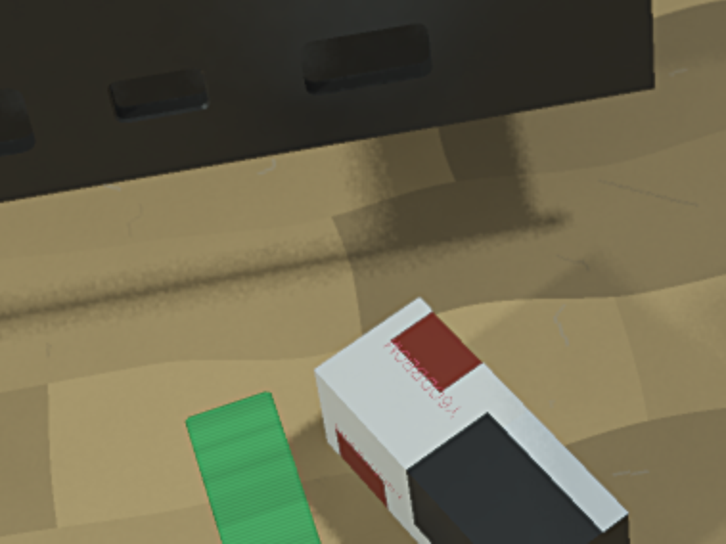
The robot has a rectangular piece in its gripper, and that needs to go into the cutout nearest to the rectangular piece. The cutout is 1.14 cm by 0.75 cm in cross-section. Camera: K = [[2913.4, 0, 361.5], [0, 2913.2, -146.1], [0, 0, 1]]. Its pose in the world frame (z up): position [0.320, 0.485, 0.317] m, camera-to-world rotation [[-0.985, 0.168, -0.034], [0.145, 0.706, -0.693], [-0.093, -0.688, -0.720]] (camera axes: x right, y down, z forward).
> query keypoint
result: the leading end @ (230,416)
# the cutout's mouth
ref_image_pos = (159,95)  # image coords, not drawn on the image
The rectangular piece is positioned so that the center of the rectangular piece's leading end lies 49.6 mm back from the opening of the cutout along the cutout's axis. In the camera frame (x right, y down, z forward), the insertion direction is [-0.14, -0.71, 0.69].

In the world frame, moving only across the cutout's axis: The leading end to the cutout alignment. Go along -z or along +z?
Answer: -z
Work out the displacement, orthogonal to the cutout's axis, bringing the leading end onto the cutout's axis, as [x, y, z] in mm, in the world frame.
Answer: [3.6, 0.0, -3.0]
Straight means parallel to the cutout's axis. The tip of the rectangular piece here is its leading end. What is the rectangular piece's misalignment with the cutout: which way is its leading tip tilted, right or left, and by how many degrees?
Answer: Left, 8.5 degrees
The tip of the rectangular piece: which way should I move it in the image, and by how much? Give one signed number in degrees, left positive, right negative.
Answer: -8.5°
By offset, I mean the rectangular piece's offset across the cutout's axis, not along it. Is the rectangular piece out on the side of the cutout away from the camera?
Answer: No
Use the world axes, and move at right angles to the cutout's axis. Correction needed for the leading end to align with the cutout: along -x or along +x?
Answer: +x
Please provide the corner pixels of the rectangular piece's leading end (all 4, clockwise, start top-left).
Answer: (187,417), (266,390), (273,414), (195,440)
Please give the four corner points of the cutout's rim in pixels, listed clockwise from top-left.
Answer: (108,84), (201,68), (209,106), (118,122)
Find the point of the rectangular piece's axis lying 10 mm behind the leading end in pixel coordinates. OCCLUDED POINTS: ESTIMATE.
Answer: (254,491)
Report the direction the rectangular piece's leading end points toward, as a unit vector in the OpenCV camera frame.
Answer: [-0.29, -0.69, 0.66]
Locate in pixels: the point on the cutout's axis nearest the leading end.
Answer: (202,436)
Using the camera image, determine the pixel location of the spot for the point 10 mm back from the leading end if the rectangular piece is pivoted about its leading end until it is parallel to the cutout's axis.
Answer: (241,493)
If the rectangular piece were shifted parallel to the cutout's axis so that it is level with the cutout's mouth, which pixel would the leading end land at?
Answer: (184,75)
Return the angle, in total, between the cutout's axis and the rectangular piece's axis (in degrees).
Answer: 8.6
